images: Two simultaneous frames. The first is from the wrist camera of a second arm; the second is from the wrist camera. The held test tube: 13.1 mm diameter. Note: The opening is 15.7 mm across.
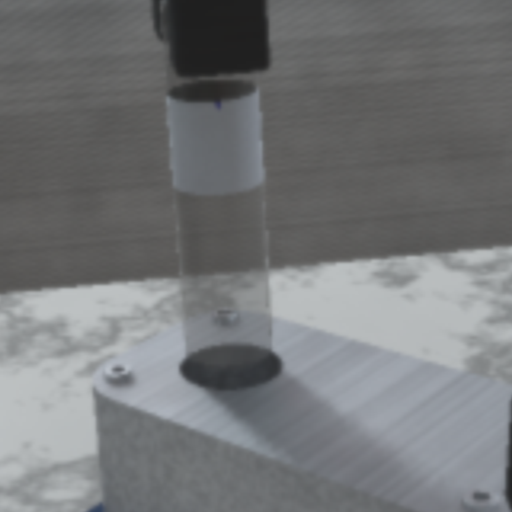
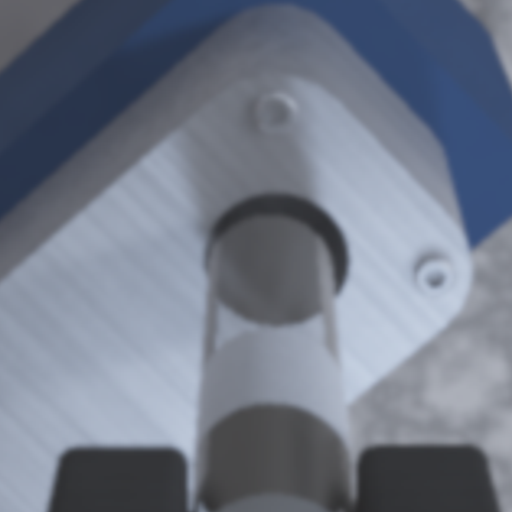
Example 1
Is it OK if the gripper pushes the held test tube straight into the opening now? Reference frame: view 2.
Yes. It's lined up and straight, so push it straight in.
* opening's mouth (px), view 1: (230, 366)
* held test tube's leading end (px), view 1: (229, 353)
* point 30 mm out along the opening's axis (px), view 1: (219, 177)
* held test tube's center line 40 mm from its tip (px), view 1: (212, 94)
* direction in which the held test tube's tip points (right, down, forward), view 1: [0.07, 0.97, 0.24]
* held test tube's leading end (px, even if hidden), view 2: (270, 268)
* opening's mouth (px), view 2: (276, 260)
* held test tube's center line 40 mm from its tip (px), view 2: (272, 470)
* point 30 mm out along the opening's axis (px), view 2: (274, 398)
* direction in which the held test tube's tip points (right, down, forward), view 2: [0.02, -0.26, 0.96]
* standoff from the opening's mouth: 2.5 mm
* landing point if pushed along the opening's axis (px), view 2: (270, 258)
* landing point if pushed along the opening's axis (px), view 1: (230, 368)
